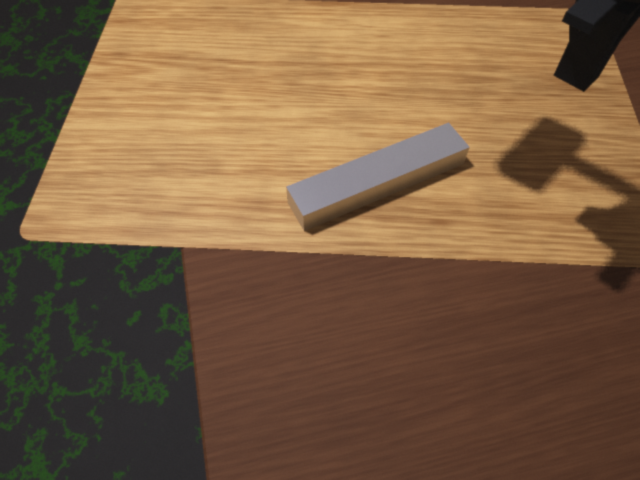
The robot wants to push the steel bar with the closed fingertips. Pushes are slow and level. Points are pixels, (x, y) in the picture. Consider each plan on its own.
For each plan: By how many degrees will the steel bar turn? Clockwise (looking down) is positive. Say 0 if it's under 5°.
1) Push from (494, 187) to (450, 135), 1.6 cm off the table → -17
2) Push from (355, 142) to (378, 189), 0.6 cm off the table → -20
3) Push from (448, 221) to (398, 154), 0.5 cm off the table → -29
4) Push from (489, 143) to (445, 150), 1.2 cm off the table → 0
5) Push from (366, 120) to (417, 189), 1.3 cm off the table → 38
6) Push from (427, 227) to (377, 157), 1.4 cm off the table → -20
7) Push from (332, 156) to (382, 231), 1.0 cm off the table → -48
